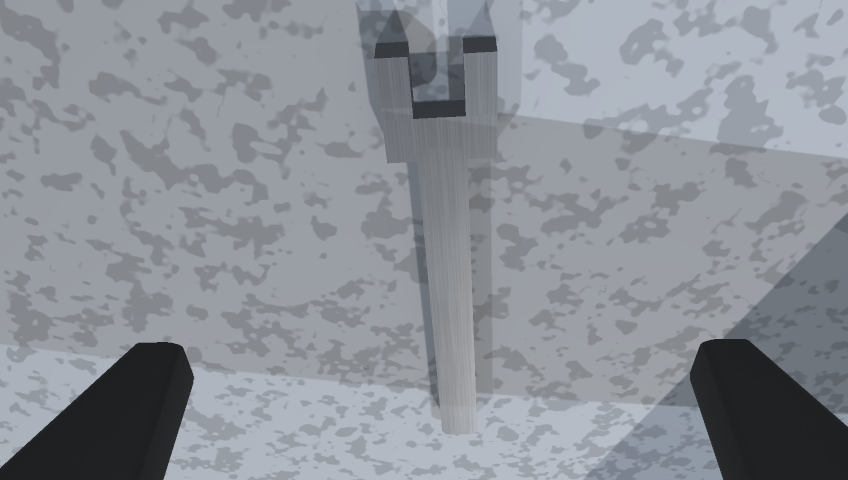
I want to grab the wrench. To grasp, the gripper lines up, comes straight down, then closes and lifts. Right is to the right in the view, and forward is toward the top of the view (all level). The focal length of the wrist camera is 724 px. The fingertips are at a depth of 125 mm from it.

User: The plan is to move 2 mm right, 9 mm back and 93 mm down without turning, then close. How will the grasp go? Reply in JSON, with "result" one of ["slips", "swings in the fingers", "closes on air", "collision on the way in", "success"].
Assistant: {"result": "success"}

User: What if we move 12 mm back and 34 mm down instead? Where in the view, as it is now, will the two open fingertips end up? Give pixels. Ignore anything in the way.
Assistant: [239, 275] and [639, 272]
